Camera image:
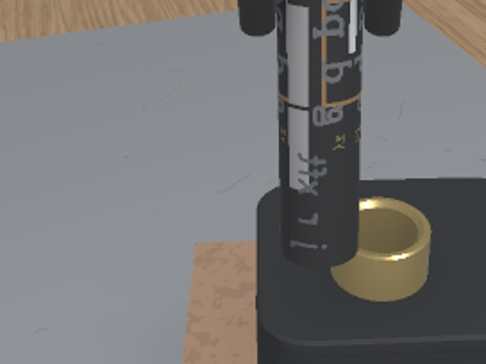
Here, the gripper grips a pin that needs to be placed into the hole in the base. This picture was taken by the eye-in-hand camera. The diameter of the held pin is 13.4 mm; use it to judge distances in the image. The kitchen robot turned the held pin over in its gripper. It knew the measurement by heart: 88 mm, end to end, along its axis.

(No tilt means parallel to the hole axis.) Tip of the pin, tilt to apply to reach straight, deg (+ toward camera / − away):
-7°
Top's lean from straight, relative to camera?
7° away from the camera.
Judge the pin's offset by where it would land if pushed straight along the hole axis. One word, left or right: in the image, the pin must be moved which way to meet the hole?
right
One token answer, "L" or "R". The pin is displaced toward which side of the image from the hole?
L
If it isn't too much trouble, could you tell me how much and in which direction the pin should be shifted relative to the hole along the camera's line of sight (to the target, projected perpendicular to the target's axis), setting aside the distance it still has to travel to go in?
11.1 mm away from the camera
